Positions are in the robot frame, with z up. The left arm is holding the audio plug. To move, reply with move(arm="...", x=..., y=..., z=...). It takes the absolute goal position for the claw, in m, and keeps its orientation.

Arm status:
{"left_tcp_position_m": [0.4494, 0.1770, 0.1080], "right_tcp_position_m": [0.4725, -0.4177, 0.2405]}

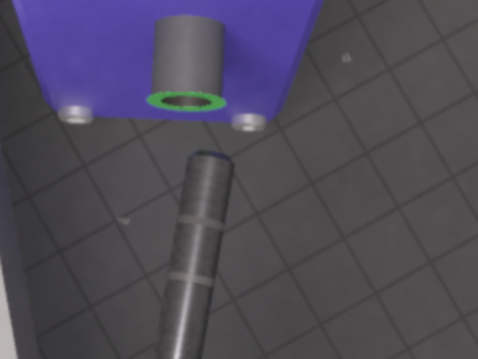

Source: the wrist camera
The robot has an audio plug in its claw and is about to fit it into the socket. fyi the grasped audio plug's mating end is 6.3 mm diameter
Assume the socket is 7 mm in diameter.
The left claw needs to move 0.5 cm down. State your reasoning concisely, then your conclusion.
Now at [0.4494, 0.1770, 0.1080]
Move by [0.0000, 0.0000, -0.0050]
x: 0.4494 + 0.0000 = 0.4494
y: 0.1770 + 0.0000 = 0.1770
z: 0.1080 - 0.0050 = 0.1030
=> move(arm="left", x=0.4494, y=0.1770, z=0.1030)
